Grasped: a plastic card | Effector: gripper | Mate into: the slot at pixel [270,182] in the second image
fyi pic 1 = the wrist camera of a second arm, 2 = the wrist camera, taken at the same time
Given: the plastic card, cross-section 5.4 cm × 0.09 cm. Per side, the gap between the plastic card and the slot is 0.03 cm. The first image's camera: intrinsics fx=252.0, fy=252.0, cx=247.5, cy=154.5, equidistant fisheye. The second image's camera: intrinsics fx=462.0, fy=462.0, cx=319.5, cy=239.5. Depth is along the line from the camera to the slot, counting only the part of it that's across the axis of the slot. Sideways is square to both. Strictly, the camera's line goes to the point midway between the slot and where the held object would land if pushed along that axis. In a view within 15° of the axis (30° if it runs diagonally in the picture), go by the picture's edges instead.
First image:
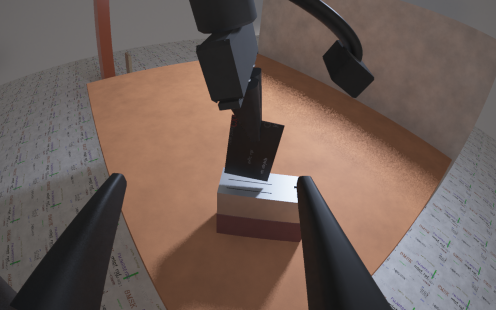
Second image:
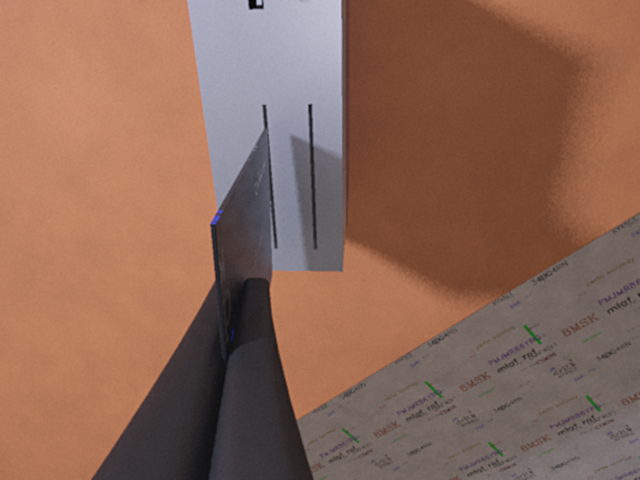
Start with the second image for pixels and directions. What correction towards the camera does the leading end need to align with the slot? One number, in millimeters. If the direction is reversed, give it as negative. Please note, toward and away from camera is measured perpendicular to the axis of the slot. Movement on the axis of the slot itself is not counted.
5.2
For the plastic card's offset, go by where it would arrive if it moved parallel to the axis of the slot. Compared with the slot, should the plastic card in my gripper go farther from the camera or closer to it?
It should go closer to the camera.
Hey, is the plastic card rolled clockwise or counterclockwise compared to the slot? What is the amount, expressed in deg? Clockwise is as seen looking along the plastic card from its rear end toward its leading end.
Clockwise, 2°
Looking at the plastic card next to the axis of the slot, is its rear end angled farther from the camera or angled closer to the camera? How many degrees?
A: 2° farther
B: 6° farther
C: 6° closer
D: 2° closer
C
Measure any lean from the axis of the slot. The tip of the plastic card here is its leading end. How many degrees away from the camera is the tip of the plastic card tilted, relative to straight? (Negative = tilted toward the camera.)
6°
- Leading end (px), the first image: (245, 177)
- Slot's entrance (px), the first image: (250, 181)
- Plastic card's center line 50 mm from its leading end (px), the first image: (252, 146)
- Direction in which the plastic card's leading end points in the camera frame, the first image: [-0.15, 0.72, 0.67]
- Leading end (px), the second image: (269, 205)
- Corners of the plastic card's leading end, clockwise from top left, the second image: (265, 131), (267, 131), (272, 270), (270, 270)
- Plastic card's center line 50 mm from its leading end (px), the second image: (250, 271)
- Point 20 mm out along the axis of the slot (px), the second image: (259, 204)
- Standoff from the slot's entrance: 7.1 mm
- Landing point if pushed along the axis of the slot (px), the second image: (272, 197)
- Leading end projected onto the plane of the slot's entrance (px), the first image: (245, 181)
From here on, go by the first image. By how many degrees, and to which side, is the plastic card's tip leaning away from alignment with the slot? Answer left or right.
4 degrees, left
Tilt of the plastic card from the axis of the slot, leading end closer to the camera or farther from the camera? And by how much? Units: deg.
Farther, 5°
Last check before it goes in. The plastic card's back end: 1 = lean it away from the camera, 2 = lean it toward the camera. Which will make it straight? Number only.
1
